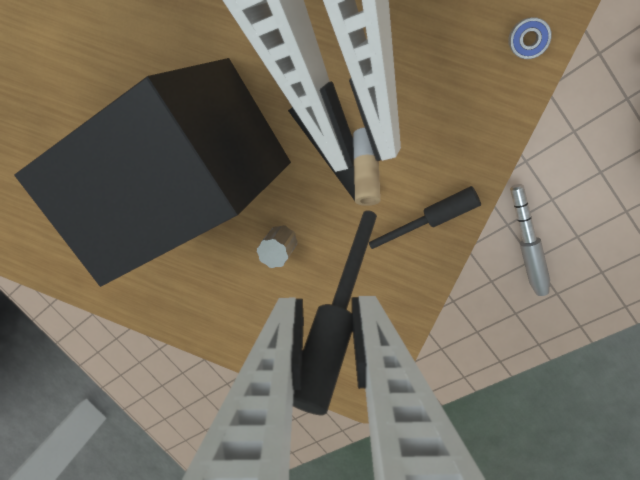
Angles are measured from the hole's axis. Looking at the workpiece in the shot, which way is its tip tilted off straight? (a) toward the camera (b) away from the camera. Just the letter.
b
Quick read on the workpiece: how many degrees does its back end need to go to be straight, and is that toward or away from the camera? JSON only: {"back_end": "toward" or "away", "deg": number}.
{"back_end": "away", "deg": 16}
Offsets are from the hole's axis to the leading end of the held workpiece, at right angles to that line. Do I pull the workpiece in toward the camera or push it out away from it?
Push it out away from the camera, 3 mm.
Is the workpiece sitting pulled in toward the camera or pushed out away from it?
Pulled in toward the camera, 3 mm.
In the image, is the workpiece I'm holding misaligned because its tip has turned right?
Yes
